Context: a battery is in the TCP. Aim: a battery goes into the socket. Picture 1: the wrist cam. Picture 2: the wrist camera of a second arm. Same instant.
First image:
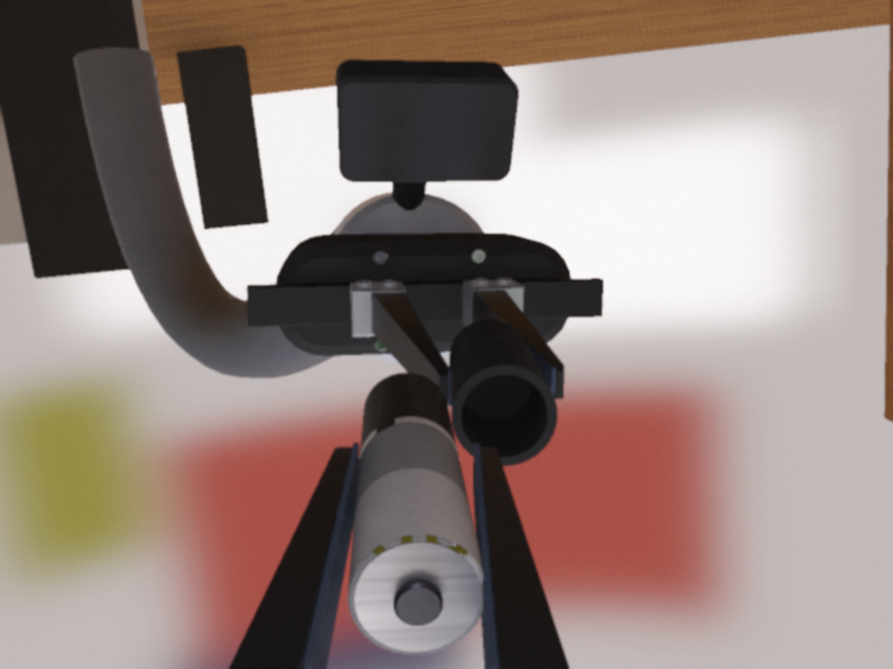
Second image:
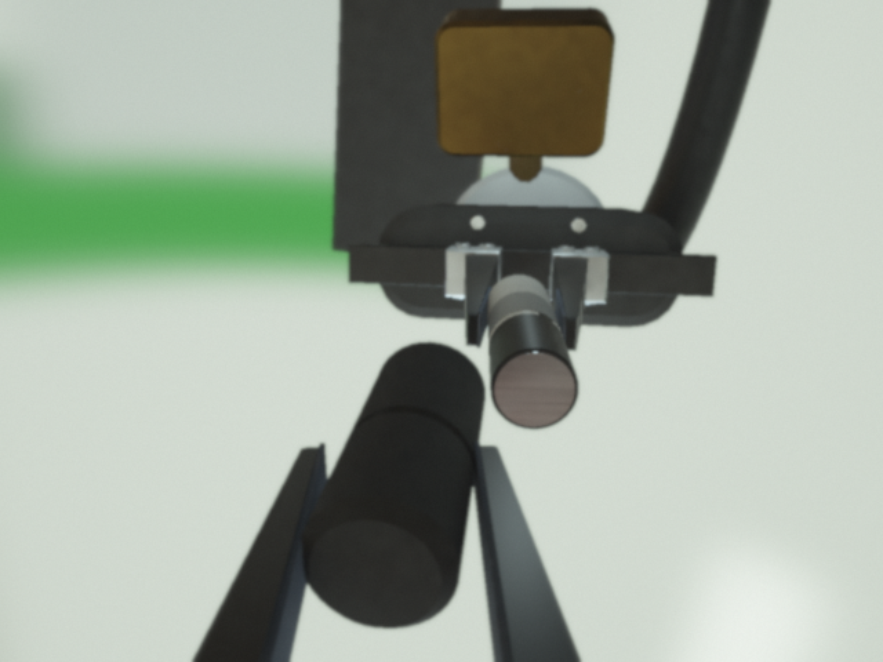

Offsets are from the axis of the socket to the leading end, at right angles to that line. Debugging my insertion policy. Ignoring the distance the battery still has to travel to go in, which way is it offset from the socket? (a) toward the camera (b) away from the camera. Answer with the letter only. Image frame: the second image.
a
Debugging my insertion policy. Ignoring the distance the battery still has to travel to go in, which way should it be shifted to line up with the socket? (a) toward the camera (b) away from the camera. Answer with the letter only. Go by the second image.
b
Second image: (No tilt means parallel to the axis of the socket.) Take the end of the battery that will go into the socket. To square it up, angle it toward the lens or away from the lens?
Away from the lens
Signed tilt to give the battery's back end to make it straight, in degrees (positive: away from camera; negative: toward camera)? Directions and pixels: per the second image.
-5°
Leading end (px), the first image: (405, 411)
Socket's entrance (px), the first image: (504, 416)
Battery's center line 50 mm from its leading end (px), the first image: (418, 598)
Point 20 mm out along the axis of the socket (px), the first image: (516, 461)
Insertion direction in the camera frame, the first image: [0.01, -0.20, 0.98]
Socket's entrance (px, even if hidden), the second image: (430, 392)
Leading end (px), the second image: (534, 390)
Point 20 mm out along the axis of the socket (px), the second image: (445, 344)
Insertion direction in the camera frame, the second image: [-0.14, 0.37, -0.92]
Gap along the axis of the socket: 0.8 mm
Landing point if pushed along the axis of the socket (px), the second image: (534, 392)
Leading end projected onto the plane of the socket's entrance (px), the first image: (406, 410)
